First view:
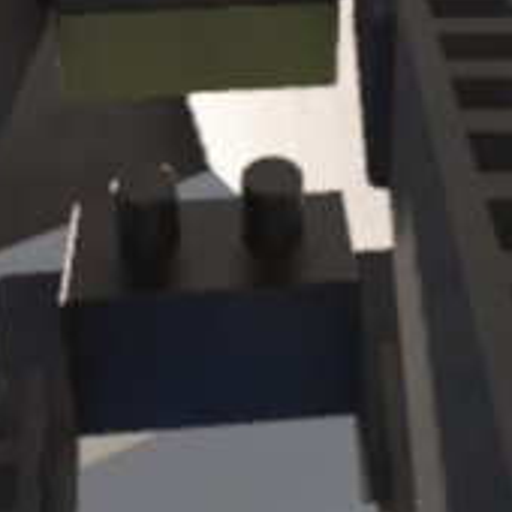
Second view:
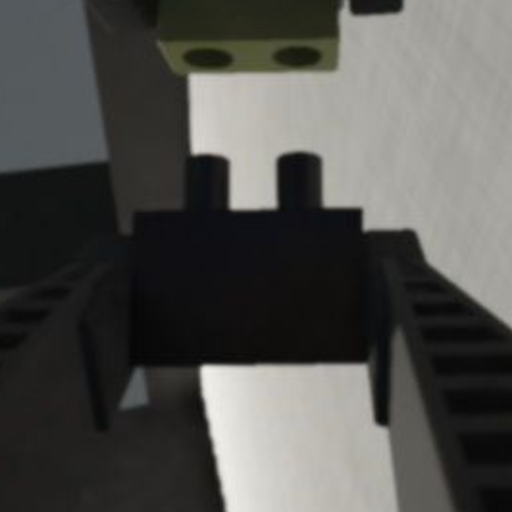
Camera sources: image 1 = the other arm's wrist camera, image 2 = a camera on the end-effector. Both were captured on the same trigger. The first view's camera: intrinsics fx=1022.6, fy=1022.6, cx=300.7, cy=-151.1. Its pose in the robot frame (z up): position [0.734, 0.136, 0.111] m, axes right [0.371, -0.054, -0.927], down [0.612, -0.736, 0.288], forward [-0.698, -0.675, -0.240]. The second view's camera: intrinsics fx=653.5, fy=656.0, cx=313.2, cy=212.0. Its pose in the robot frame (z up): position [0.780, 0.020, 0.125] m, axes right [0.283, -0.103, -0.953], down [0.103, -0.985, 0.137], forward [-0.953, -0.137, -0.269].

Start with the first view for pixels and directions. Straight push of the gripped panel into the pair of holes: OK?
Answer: Yes. It's lined up and straight, so slide it straight in.
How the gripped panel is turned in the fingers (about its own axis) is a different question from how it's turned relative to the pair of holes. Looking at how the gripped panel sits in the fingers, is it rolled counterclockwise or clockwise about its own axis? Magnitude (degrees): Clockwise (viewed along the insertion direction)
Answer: 0.0°
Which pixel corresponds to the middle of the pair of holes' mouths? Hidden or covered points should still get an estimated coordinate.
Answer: (202,56)
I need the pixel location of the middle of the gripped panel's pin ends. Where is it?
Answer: (208,177)
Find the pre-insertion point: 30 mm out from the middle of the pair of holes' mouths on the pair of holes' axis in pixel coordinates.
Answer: (210,239)
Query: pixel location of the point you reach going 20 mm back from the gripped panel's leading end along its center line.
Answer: (213,289)
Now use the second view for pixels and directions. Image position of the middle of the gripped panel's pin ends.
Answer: (253,157)
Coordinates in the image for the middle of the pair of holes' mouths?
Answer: (252,58)
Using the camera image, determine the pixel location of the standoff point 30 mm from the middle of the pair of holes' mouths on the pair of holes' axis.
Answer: (252,215)
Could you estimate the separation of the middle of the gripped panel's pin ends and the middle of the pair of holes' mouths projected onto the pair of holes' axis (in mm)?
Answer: 19
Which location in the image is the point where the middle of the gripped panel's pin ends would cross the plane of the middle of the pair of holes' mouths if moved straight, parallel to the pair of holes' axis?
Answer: (253,57)
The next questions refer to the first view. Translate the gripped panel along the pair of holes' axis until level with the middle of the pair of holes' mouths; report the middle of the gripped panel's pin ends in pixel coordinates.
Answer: (203,56)
